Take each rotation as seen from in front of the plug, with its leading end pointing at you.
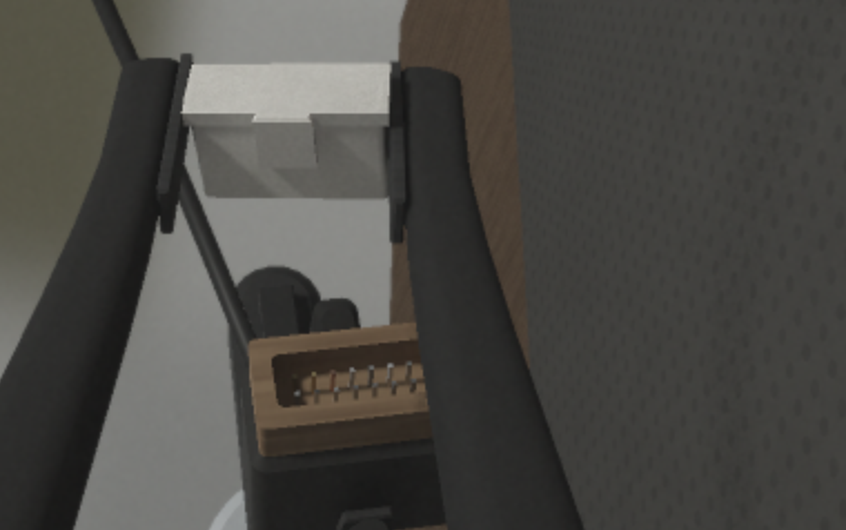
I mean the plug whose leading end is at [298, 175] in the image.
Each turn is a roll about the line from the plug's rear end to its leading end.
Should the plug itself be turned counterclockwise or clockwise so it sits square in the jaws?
clockwise
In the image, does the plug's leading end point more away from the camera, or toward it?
away
